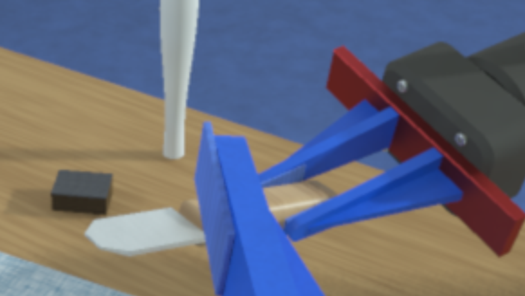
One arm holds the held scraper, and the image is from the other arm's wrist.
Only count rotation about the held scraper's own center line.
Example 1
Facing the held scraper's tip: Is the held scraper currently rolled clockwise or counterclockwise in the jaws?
Counterclockwise
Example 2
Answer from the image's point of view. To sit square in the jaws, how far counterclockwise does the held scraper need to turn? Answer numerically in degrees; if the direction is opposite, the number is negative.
-15
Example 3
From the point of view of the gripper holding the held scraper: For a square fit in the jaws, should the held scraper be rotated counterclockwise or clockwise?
Counterclockwise
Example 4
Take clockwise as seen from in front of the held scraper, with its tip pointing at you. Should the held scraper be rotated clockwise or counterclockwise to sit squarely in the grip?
Clockwise
